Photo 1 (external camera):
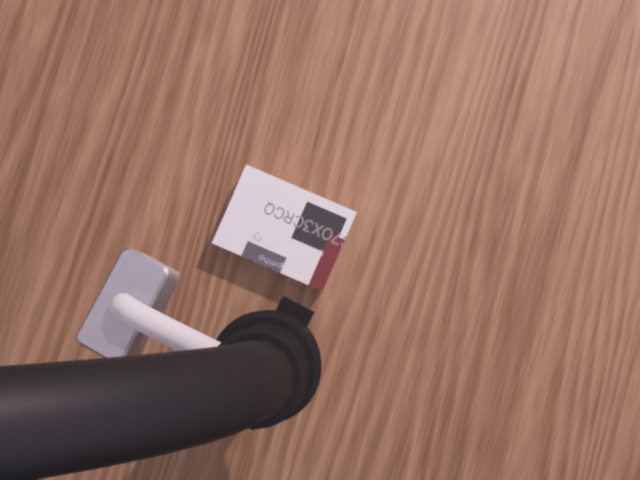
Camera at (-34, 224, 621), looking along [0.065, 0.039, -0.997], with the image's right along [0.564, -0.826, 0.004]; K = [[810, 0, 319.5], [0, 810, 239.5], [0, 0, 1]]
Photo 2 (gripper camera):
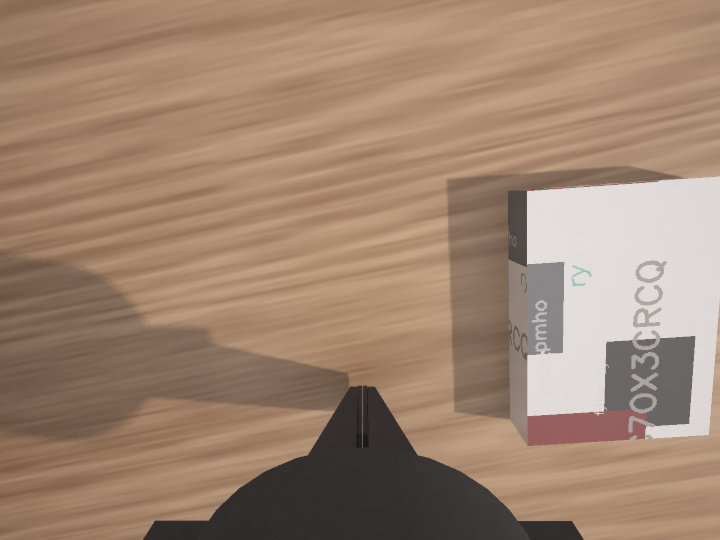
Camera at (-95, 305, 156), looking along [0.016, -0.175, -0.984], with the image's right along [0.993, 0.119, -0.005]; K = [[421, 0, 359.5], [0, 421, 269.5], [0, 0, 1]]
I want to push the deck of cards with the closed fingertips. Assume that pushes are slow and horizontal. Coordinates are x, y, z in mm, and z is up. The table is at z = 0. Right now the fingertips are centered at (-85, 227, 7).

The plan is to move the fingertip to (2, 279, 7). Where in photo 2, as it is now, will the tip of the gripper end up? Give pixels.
(619, 300)

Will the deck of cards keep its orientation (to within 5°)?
Yes.
